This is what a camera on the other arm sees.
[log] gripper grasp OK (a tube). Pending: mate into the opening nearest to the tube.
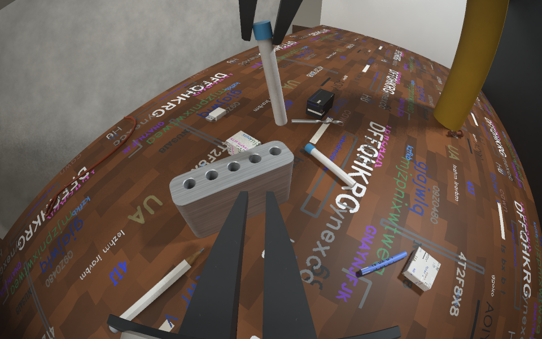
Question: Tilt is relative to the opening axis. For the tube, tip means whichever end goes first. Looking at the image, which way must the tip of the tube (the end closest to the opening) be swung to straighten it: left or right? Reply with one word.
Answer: left

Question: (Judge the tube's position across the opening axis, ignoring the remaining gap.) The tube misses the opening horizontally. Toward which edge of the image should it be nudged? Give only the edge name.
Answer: left
